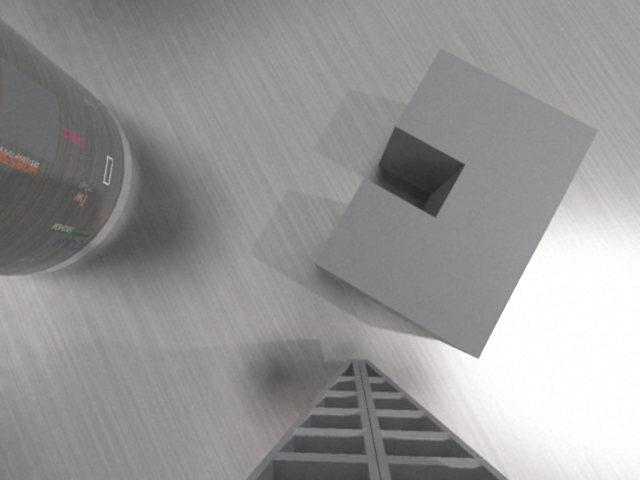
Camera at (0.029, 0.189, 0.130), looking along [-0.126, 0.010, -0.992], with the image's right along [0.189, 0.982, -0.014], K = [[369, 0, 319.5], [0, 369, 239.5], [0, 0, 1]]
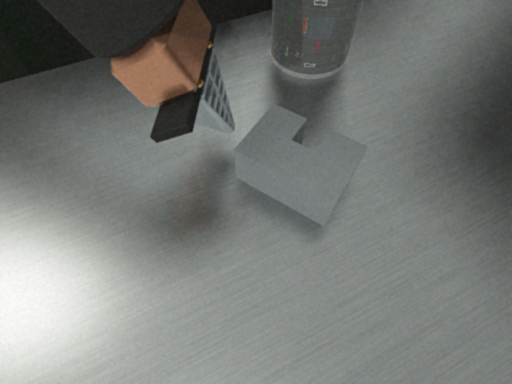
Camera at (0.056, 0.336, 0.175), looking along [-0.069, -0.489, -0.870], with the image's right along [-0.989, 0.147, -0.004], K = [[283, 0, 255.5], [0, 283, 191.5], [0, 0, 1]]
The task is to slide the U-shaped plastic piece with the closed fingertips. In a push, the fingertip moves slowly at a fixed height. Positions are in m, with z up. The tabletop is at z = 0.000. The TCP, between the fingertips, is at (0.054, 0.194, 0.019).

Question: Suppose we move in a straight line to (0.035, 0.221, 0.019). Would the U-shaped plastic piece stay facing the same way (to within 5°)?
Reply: No.

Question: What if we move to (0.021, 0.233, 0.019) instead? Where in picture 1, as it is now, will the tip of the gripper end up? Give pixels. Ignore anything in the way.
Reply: (460, 235)

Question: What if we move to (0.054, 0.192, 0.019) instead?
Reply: (350, 372)

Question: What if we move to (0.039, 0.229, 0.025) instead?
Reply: (472, 296)
